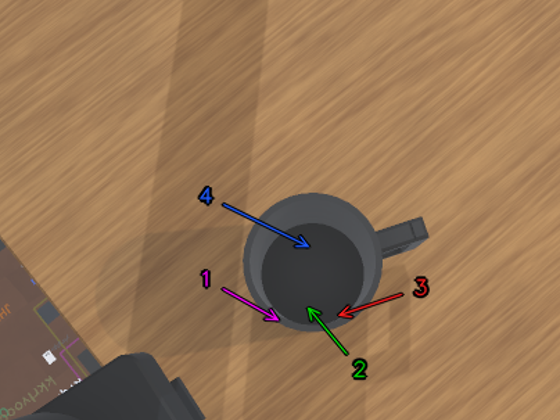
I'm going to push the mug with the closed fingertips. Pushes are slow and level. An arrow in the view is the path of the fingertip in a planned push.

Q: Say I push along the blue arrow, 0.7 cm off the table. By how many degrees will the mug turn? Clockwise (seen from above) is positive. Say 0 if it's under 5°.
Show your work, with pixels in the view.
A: The push goes from (223, 204) to (307, 246).
In the view, it goes mostly right.
The center of mass is at (323, 266). Projected to the push's height, it's at (322, 270).
The push's line passes above the center of mass.
Pushing right, above the center of mass, turns it clockwise.
Answer: 13
